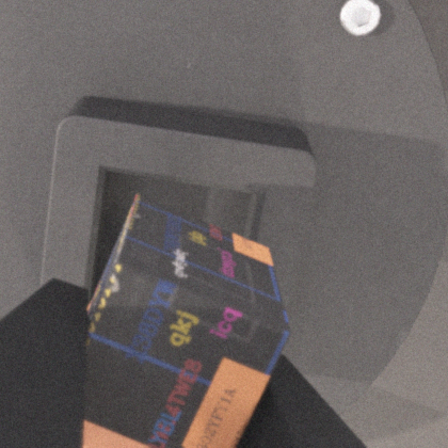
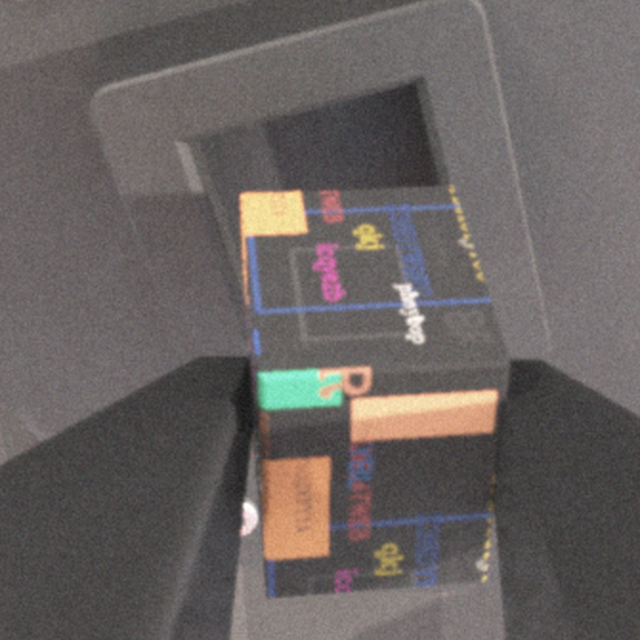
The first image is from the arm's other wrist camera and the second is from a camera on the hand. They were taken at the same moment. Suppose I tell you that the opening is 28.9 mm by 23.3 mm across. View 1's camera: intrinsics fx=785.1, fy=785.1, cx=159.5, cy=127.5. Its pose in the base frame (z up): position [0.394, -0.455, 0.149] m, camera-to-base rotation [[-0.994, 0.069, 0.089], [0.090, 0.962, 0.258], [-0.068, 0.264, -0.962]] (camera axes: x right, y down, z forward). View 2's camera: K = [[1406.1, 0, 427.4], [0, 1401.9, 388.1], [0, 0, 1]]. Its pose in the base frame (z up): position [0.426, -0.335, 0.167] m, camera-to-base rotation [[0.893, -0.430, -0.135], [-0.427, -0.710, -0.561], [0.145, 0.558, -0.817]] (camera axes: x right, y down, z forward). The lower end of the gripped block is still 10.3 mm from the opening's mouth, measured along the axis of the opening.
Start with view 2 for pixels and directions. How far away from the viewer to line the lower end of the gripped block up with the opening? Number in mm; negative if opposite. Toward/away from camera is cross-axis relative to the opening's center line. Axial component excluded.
-0.9
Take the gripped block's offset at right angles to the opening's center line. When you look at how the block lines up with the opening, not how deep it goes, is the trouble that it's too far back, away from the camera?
Yes
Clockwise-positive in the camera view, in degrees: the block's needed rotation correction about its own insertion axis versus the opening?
-14°
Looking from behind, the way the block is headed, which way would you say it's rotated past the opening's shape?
Clockwise.
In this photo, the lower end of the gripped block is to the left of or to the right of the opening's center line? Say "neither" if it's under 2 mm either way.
neither
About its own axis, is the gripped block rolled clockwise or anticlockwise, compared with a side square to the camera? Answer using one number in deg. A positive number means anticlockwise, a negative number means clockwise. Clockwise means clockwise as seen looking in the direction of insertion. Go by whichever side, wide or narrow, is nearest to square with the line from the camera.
-9
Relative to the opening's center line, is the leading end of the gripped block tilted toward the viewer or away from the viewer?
toward
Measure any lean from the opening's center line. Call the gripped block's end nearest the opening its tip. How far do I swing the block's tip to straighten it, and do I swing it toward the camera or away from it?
5°, away from the camera
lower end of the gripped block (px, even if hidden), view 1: (167, 298)
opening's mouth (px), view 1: (167, 271)
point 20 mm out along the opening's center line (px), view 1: (158, 338)
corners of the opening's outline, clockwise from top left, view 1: (104, 172), (258, 196), (227, 364), (83, 341)
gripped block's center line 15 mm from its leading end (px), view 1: (163, 346)
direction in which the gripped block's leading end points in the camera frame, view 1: [0.05, -0.18, 0.98]
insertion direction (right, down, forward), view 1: [0.07, -0.26, 0.96]
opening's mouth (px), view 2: (338, 241)
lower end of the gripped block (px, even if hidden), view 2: (346, 299)
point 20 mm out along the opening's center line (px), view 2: (359, 343)
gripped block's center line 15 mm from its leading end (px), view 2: (364, 394)
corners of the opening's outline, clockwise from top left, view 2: (187, 147), (417, 85), (474, 325), (268, 380)
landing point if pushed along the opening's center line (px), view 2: (336, 249)
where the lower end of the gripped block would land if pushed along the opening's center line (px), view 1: (171, 267)
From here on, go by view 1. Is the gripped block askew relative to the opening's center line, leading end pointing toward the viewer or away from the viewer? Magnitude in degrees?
5° away
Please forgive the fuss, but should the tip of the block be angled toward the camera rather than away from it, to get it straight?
Yes
